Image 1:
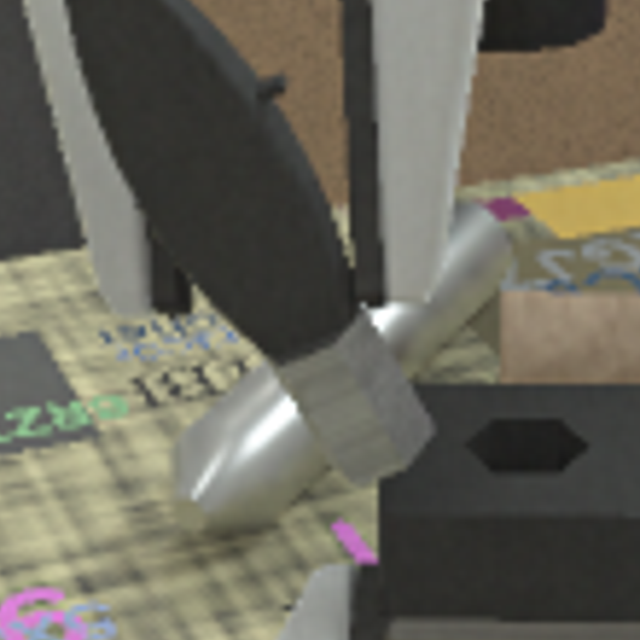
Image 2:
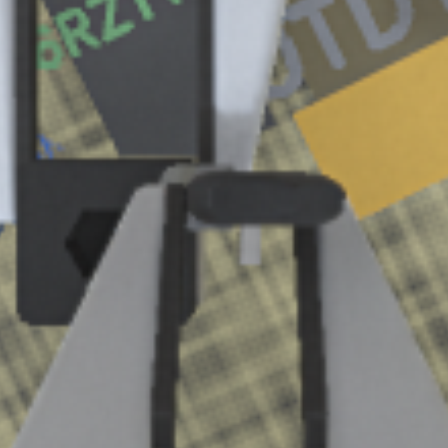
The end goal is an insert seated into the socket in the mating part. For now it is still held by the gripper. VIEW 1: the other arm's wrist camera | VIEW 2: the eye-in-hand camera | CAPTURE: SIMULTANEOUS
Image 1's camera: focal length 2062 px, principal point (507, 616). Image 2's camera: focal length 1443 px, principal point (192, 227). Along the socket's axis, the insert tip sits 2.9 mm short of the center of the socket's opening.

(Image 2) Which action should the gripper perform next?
Tilt the insert's rear end 26° left and 3° down in the image, pivoting on its tip. Shift the insert 11 mm left and 7 mm down in the image. Then guide it straight in.
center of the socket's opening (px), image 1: (526, 445)
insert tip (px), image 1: (385, 451)
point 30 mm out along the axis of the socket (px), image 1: (531, 91)
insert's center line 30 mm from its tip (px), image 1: (191, 127)
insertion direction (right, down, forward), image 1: [-0.01, 0.83, 0.56]
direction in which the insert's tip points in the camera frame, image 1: [0.43, 0.73, 0.54]
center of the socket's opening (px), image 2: (102, 244)
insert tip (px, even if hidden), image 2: (183, 196)
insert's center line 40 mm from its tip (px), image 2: (311, 199)
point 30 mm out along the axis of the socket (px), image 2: (59, 267)
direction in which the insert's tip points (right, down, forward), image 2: [-0.34, -0.03, 0.94]
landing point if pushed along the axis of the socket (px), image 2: (185, 195)
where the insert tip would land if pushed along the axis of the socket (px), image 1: (386, 483)
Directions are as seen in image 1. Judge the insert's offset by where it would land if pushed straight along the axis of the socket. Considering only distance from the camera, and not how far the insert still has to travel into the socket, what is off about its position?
It is too close to the camera
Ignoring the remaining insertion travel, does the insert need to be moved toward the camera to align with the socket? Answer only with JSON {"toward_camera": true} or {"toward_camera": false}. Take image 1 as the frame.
{"toward_camera": false}
